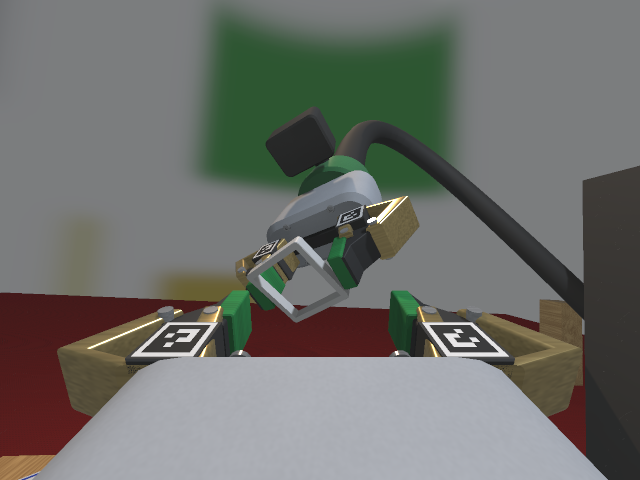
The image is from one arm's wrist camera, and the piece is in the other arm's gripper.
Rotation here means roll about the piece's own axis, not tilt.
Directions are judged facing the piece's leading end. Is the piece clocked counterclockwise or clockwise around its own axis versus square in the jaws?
counterclockwise

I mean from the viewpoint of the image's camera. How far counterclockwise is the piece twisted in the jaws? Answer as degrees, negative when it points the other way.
13

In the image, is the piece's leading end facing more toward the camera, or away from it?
toward
